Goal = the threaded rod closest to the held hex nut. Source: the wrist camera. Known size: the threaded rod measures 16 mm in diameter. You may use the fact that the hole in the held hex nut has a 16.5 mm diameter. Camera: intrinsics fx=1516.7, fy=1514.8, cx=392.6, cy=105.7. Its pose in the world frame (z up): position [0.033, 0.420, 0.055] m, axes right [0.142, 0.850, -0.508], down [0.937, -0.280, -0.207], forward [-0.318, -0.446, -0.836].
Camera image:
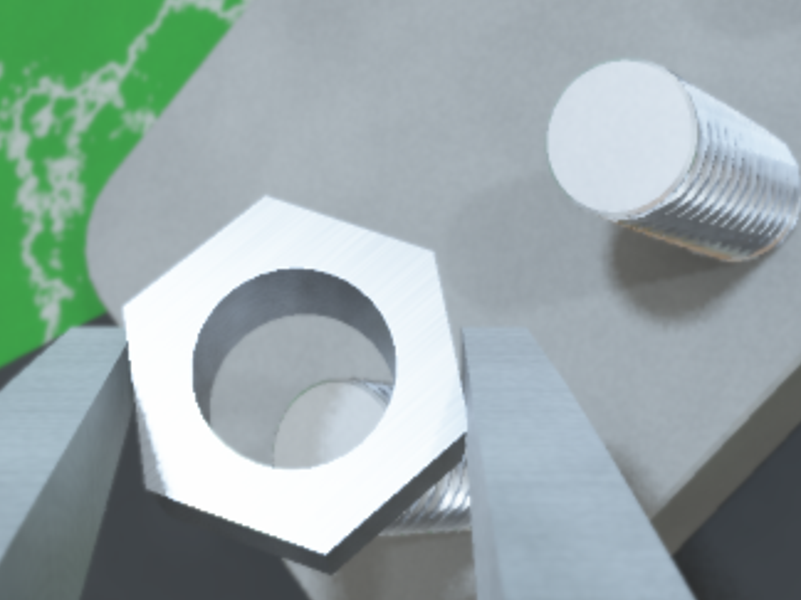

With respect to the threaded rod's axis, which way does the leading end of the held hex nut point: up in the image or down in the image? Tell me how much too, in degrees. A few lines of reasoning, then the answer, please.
Leading end at (303, 404)
10 mm back along its center line: (296, 377)
If it were straight, that would be at (235, 399)
The difference has a component of 25.1 px up in the image
At about 12.33 px/mm, that's 25.1 / 12.33 = 2.0 mm
Its rear end leans asin(2.0 / 10) = 12° that way, so its leading end points down in the image
Answer: 12 degrees down
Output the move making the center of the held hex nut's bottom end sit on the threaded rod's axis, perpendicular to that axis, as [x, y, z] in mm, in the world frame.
[2.8, -8.3, 0.0]
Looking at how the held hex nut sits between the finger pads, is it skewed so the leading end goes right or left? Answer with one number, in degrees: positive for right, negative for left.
0
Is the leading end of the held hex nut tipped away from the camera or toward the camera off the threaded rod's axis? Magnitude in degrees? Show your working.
Leading end at (303, 404)
10 mm back along its center line: (296, 377)
If it were straight, that would be at (235, 399)
The difference has a component of 48.6 px toward the camera
At about 9.93 px/mm, that's 48.6 / 9.93 = 4.9 mm
Its rear end leans asin(4.9 / 10) = 29° that way, so its leading end points away from the camera
Answer: 29 degrees away
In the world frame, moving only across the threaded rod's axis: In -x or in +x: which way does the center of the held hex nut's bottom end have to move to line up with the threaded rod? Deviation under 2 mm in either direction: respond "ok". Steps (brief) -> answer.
Move down in the image ≈ 4.5 mm, along [0.98, -0.22, 0.00]
Move away from the camera ≈ 7.5 mm, along [-0.22, -0.98, 0.00]
x: 4.5 × 0.98 + 7.5 × -0.22 = 2.8 mm
Answer: +x
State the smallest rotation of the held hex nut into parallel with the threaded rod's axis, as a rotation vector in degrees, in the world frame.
[32, 6, 0]
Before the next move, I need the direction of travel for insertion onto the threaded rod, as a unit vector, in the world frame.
[0.00, 0.00, -1.00]
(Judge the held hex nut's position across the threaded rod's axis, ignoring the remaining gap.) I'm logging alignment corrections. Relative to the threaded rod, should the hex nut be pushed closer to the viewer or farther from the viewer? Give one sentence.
It should be pushed farther from the viewer.
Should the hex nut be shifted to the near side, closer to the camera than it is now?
No
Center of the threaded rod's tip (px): (333, 456)
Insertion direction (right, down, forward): [0.51, 0.21, 0.84]
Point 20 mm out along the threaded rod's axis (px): (211, 453)
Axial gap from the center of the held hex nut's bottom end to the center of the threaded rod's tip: 17.1 mm
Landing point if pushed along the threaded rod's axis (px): (400, 412)
